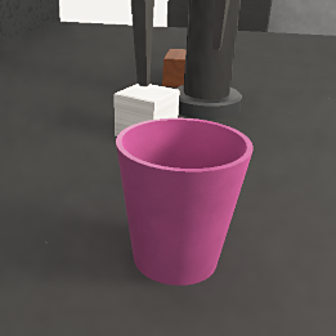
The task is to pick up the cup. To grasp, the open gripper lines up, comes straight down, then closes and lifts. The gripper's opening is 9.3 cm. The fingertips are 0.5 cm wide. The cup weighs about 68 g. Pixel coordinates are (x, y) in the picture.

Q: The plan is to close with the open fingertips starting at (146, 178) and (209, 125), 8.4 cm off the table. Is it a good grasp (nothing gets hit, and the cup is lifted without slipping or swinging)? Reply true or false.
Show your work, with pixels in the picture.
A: Way in: clear.
The fingers overlap it by 0.5 cm from their tips.
Width at the pads: 8.1 cm
Once gripped, the pads press on it head-on.
Weight: about 68 g
Center of mass: (178, 207), 1.4 cm horizontally from the middle of where it's gripped
The pads can hold that.
Answer: true
